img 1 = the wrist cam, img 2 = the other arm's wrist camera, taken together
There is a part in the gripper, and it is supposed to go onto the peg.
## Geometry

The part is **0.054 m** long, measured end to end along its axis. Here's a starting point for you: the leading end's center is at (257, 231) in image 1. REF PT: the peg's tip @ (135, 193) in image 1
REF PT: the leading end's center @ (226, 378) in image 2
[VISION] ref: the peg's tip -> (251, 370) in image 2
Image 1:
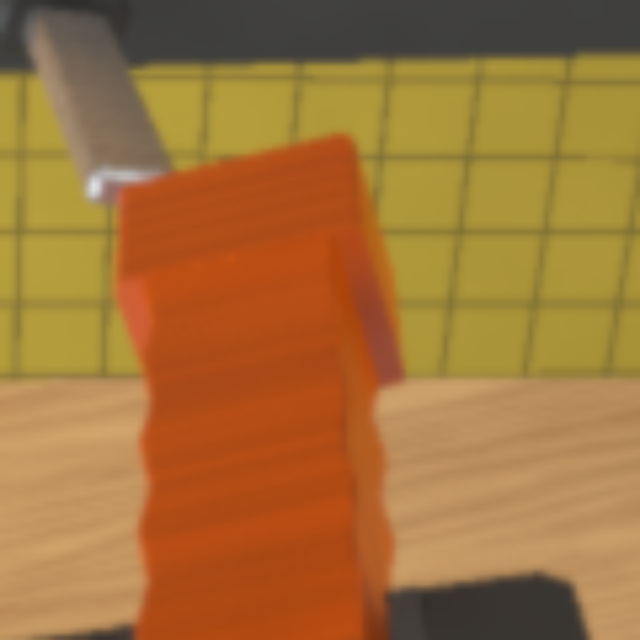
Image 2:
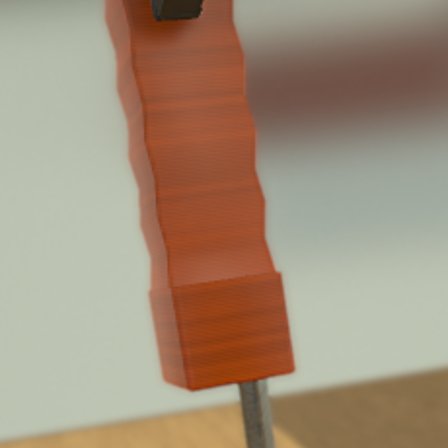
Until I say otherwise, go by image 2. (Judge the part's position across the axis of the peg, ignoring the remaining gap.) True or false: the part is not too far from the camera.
True
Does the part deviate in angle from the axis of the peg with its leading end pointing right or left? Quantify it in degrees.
right, 1°
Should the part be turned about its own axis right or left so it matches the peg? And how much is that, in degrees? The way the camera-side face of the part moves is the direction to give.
left, 30°
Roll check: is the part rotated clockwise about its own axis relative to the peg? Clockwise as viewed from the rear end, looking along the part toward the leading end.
no
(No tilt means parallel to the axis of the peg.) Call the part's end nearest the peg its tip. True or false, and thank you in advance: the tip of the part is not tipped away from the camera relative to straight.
True
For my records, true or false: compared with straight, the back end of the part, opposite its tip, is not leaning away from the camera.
False
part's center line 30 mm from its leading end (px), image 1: (274, 608)
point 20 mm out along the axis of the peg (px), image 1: (227, 408)
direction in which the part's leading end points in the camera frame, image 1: [-0.04, -0.53, 0.85]
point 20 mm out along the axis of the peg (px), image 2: (226, 173)
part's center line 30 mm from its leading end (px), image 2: (175, 55)
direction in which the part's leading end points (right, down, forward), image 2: [0.15, 0.98, 0.17]
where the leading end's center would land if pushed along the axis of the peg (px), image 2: (229, 395)
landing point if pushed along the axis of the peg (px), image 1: (249, 215)
